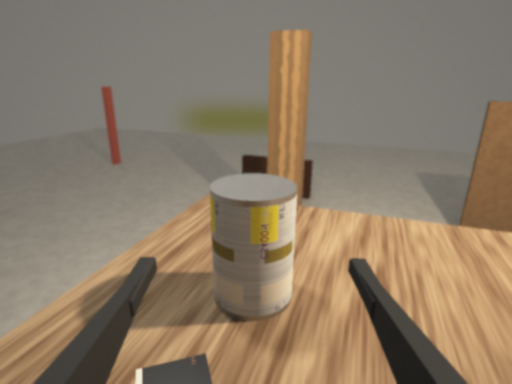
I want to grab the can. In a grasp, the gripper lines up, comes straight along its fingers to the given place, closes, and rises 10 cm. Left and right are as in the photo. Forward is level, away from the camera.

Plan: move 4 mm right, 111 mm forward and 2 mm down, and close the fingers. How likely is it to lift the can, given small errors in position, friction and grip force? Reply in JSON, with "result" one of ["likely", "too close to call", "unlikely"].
{"result": "likely"}

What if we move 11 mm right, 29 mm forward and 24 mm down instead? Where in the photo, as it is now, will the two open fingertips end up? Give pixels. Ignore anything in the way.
(192, 271) and (350, 272)

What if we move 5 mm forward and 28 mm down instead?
(164, 301) and (340, 302)

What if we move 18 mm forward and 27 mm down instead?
(169, 286) and (335, 287)

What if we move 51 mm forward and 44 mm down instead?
(183, 279) and (322, 279)

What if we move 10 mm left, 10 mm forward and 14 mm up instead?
(140, 231) and (326, 232)

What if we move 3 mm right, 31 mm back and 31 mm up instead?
(133, 237) and (384, 239)
